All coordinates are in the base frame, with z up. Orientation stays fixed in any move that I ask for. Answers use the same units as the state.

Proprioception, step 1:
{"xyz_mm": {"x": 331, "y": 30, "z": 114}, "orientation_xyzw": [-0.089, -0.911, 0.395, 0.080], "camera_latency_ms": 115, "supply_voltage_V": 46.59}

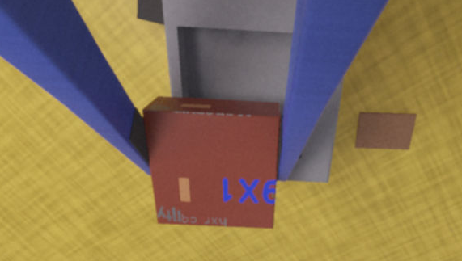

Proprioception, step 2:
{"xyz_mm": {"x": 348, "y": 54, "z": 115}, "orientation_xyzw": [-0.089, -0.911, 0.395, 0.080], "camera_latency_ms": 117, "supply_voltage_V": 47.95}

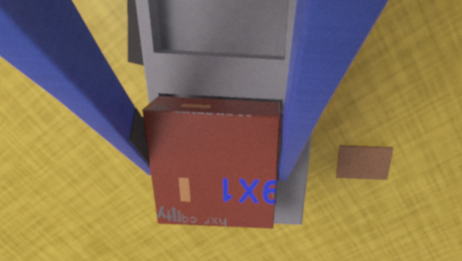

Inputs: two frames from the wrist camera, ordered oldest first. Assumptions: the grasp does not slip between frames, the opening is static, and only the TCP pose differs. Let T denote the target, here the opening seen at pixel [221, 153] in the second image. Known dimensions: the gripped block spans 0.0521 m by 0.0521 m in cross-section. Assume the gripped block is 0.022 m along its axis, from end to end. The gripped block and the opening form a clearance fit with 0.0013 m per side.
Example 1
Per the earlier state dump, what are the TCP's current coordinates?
{"x": 348, "y": 54, "z": 115}
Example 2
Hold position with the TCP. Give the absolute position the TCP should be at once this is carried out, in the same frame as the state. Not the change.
{"x": 348, "y": 54, "z": 115}
